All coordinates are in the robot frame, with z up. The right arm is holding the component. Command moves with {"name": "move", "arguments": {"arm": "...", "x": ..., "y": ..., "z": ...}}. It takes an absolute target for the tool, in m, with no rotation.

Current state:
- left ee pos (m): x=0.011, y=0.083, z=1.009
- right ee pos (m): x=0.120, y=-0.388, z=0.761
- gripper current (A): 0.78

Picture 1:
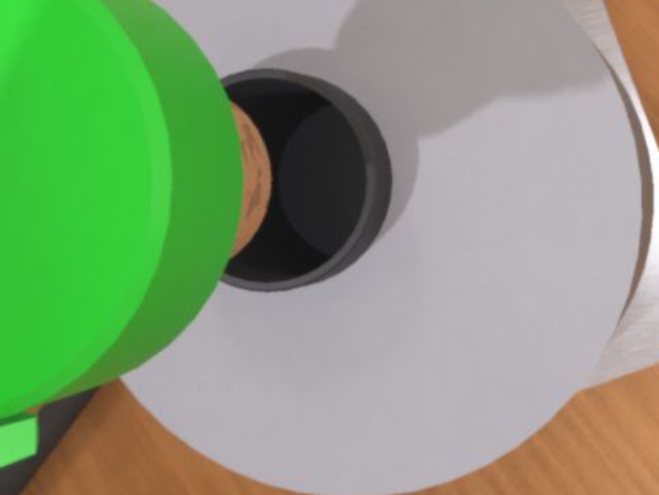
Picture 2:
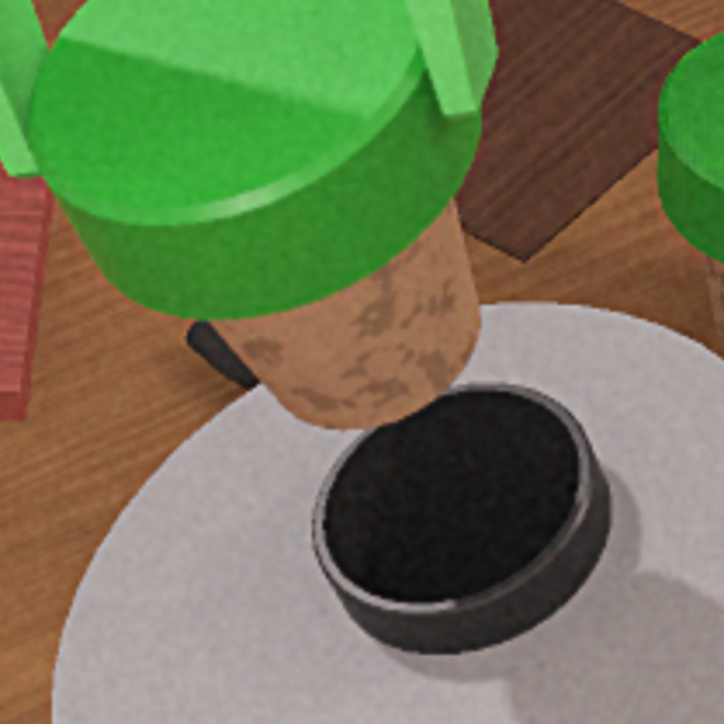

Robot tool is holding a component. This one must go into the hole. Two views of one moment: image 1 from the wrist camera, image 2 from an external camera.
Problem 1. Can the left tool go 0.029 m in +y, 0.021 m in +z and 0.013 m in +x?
{"name": "move", "arguments": {"arm": "left", "x": 0.024, "y": 0.112, "z": 1.030}}
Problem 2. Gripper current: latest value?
0.78 A
